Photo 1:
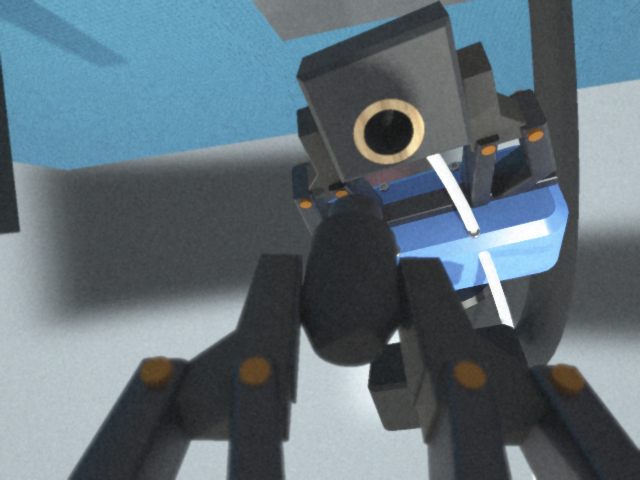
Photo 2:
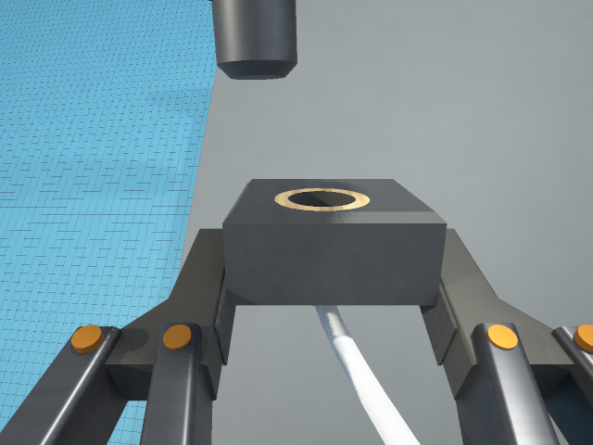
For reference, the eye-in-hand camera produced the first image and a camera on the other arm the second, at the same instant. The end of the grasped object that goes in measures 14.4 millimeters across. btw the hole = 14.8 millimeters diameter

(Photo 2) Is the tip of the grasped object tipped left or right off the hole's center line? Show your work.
Tip at (258, 77)
10 mm back along its center line: (254, 16)
If it were straight, that would be at (256, 16)
The difference has a component of 1.7 px left
At about 5.77 px/mm, that's 1.7 / 5.77 = 0.3 mm
Its rear end leans asin(0.3 / 10) = 2° that way, so its tip points right
Answer: Right
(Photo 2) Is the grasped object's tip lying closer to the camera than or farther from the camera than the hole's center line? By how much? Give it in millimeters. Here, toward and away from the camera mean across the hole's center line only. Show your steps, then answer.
Photo 2: tip at (258, 77), hole at (321, 198)
Photo 1: tip at (355, 211), hole at (388, 133)
Let g be the gap along the axis, d the offset away from photo 2's camera, and s the offset to the right in photo 2
s ≈ -12.5 mm
In photo 2 it looks 21.6 mm out along the axis: 0.97 g + 0.23 d + 0.02 s = 21.6
In photo 1 it looks 19.0 mm out along the axis: 0.44 g - 0.88 d - 0.17 s = 19.0
Solving: g = 24.2 mm, d = -7.1 mm
Answer: Closer, 7.1 mm
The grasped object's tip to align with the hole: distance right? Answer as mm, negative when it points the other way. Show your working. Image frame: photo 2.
Tip at (258, 77), hole at (321, 198)
Gap along the axis ≈ 24.2 mm
Pushed straight in, it lands at (261, 206)
Its miss has a component of 59.9 px left
Scale that way ≈ 4.79 px/mm
Offset = 59.9 / 4.79 = 12.5 mm
Answer: 12.5
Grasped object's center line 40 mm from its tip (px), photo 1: (347, 332)
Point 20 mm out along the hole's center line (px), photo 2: (323, 102)
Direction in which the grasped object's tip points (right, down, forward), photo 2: [0.03, 0.96, 0.28]
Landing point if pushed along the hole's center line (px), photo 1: (356, 165)
